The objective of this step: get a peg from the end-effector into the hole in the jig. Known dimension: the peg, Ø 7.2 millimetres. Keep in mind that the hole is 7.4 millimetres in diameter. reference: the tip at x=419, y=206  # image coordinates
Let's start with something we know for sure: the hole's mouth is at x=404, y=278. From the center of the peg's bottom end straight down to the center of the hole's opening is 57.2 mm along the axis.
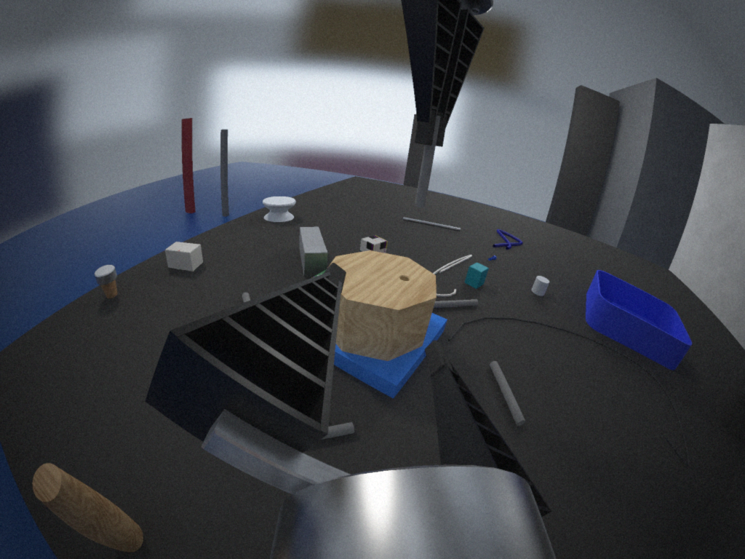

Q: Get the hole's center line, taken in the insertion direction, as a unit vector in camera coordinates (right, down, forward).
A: [-0.12, 0.87, 0.49]

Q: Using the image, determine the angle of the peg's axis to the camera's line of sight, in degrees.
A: 76 degrees

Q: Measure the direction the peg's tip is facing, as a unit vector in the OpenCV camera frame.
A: [-0.12, 0.87, 0.49]

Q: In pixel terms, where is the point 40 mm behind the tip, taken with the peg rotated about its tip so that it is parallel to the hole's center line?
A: x=429, y=149

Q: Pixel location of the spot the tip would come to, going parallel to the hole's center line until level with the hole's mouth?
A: x=405, y=278

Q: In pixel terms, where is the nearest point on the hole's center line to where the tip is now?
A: x=418, y=205

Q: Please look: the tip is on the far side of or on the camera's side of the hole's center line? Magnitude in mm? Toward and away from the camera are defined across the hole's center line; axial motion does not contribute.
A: Camera's side, 0.4 mm

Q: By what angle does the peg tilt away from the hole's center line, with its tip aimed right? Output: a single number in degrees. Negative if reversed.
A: 0

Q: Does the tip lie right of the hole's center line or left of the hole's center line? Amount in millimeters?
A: Right, 0.7 mm
